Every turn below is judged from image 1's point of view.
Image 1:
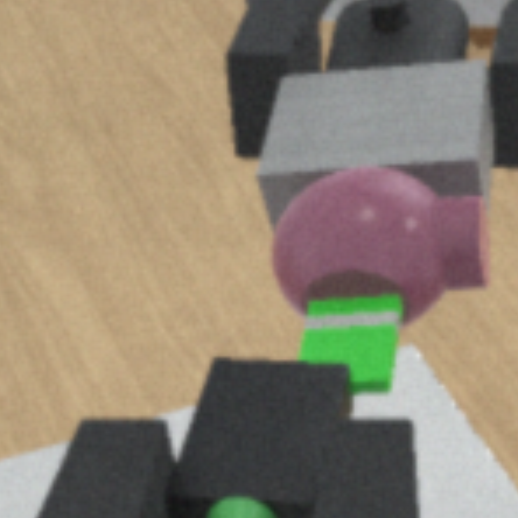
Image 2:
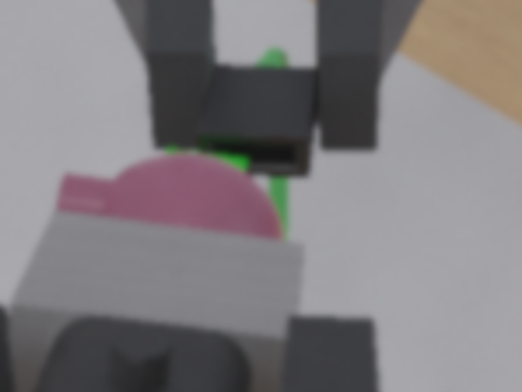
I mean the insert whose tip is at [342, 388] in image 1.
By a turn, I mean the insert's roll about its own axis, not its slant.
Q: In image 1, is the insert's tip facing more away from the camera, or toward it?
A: toward
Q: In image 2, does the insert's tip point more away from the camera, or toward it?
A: away
